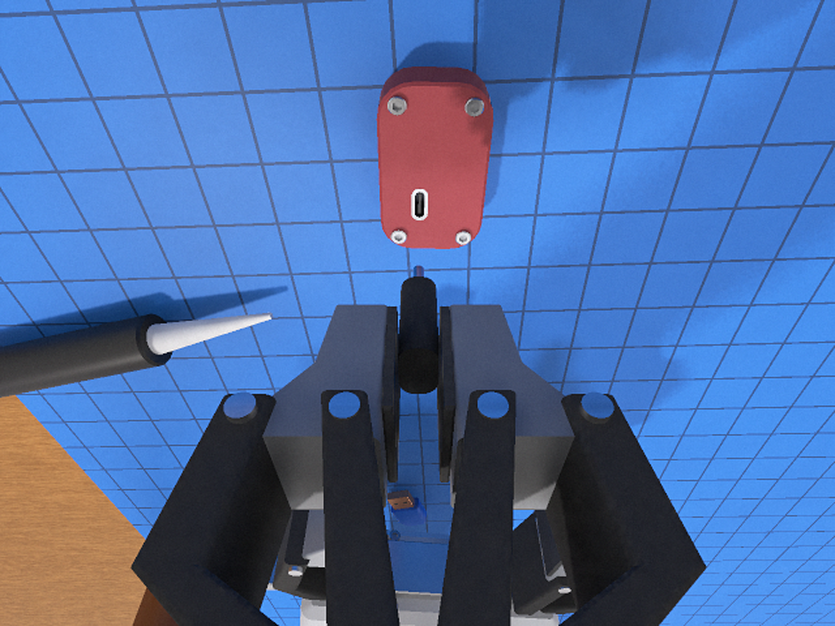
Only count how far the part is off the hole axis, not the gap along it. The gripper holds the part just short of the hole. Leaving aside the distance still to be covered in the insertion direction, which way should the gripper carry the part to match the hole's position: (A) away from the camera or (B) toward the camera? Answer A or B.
A
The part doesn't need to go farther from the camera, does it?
Yes, it does.
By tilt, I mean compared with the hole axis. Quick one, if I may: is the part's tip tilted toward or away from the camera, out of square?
Away
